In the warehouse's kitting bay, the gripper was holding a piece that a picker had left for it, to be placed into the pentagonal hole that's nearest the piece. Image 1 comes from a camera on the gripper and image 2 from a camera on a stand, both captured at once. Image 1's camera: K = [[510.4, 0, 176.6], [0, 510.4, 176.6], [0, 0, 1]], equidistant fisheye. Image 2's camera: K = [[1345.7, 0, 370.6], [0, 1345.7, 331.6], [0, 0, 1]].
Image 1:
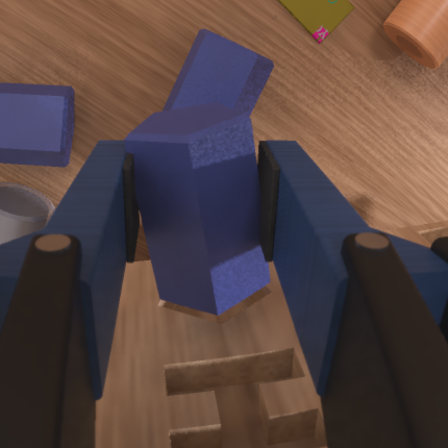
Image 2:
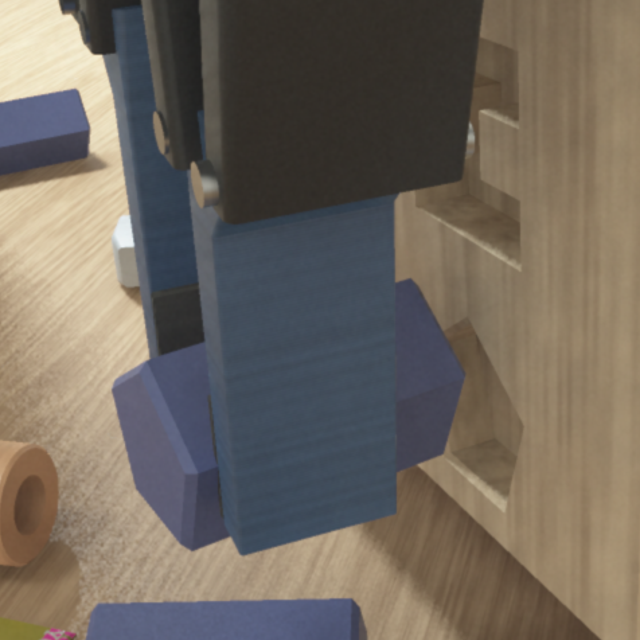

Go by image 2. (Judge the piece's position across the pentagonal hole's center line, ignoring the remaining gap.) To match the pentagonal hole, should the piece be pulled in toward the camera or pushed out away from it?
Pushed out
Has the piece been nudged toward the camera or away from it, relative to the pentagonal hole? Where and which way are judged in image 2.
Toward it
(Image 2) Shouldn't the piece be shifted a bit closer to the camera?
No
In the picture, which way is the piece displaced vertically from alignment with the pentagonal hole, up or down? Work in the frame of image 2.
Up
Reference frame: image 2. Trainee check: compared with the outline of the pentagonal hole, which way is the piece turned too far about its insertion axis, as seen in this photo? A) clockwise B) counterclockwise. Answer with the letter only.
A
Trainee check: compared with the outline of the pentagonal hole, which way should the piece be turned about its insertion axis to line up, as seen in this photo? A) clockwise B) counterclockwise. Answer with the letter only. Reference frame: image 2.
B
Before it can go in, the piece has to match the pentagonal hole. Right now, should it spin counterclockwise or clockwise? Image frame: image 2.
counterclockwise
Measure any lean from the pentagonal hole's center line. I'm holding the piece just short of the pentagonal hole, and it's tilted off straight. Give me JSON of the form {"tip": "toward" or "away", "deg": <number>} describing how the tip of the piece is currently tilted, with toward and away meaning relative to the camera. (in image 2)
{"tip": "away", "deg": 4}
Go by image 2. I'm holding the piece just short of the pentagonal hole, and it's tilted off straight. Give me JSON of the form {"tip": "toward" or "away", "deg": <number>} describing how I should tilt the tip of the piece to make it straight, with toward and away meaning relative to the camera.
{"tip": "toward", "deg": 4}
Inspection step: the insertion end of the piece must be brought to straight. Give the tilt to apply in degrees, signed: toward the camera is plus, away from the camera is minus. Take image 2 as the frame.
4°
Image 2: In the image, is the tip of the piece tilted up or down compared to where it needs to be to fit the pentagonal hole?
up
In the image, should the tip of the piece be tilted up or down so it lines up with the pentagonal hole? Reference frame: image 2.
down
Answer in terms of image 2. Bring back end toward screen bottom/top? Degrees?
Toward screen top, 3°
